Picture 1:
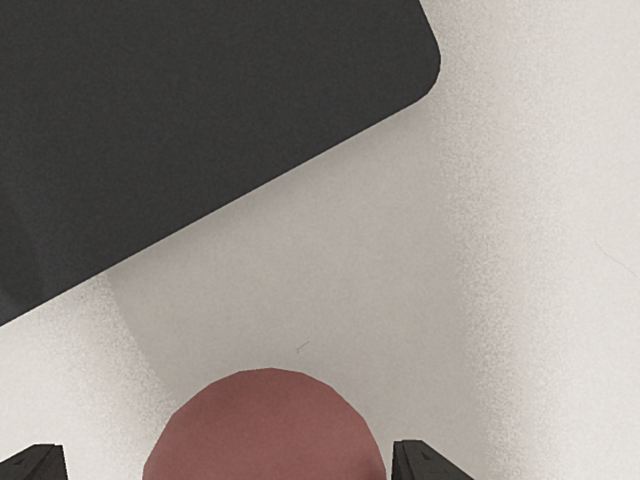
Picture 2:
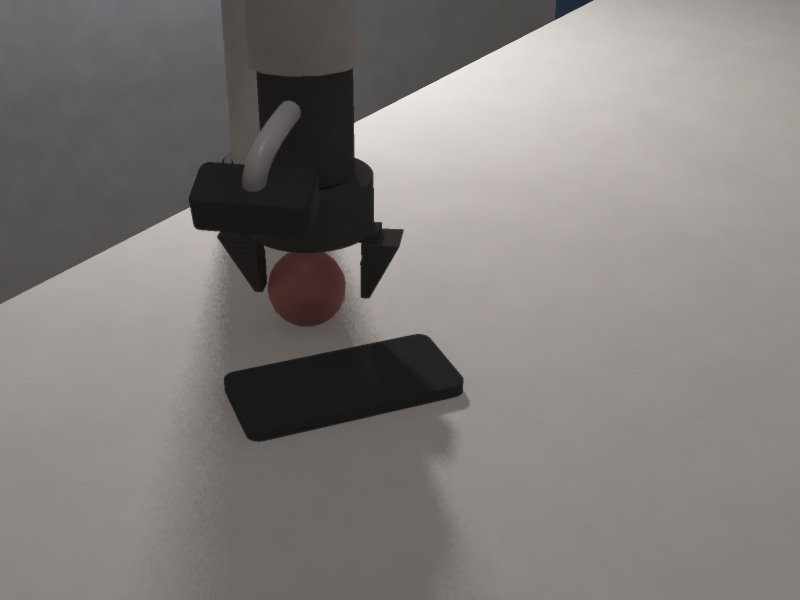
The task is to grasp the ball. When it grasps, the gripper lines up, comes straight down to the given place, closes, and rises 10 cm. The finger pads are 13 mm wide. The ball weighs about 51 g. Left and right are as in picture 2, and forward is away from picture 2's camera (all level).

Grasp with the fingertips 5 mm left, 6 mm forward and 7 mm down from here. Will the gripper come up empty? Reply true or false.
false
